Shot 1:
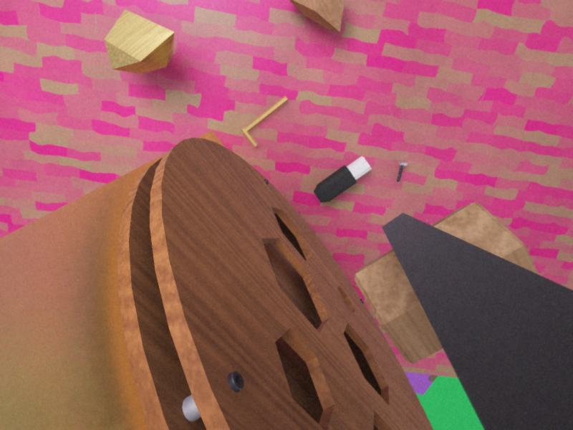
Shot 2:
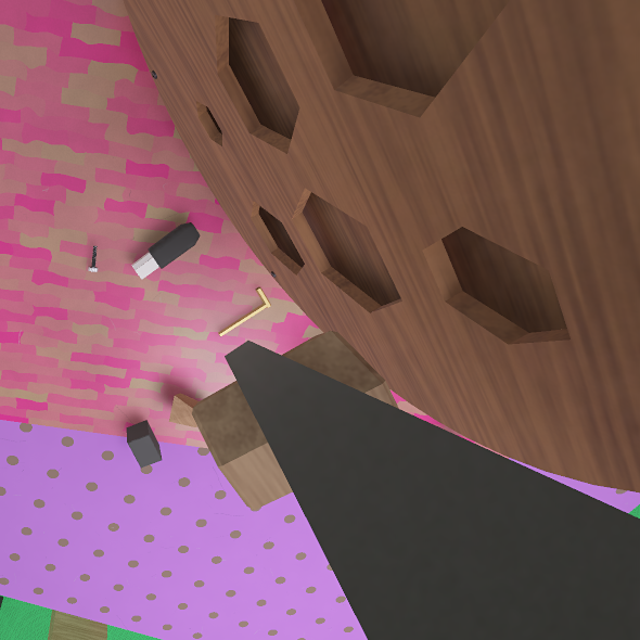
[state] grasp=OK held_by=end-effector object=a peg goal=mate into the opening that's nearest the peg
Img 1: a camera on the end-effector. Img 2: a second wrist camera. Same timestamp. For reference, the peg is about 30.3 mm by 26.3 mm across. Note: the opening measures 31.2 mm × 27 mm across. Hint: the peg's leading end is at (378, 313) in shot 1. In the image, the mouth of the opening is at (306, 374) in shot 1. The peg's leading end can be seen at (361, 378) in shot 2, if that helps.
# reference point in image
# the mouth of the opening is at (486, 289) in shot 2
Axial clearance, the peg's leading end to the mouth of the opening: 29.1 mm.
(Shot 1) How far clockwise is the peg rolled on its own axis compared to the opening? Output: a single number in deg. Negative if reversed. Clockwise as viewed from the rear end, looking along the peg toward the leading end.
0
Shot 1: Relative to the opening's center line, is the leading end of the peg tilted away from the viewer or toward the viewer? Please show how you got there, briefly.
Leading end at (378, 313)
30 mm back along its center line: (475, 258)
If it were straight, that would be at (474, 256)
The difference has a component of 0.8 px away from the viewer
At about 0.67 px/mm, that's 0.8 / 0.67 = 1.2 mm
Its rear end leans asin(1.2 / 30) = 2° that way, so its leading end points toward the viewer
So: toward
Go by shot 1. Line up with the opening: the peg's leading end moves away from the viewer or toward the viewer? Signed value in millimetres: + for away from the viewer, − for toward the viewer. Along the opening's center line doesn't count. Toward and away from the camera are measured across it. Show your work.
Shot 1: leading end at (378, 313), opening at (306, 374)
Shot 2: leading end at (361, 378), opening at (486, 289)
Let g be the gap along the axis, d the offset away from shot 1's camera, and s the offset downward in shot 1
s ≈ -4.2 mm
In shot 1 it looks 25.9 mm out along the axis: 0.92 g + 0.38 d + 0.01 s = 25.9
In shot 2 it looks 3.0 mm across the axis (down is positive): -0.99 d - 0.17 s = 3.0
Solving: g = 29.2 mm, d = -2.3 mm
So: 2.3
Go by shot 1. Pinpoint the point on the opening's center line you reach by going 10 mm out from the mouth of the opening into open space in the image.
(333, 358)
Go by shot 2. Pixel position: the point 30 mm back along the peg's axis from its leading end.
(245, 438)
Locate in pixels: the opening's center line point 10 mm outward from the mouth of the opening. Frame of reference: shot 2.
(439, 316)
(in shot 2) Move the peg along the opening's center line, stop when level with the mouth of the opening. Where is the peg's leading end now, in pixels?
(488, 305)
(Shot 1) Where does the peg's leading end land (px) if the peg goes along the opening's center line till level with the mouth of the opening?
(297, 362)
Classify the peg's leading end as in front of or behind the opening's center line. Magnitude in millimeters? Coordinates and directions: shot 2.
behind, 3.7 mm
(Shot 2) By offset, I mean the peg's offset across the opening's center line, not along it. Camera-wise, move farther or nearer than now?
Nearer
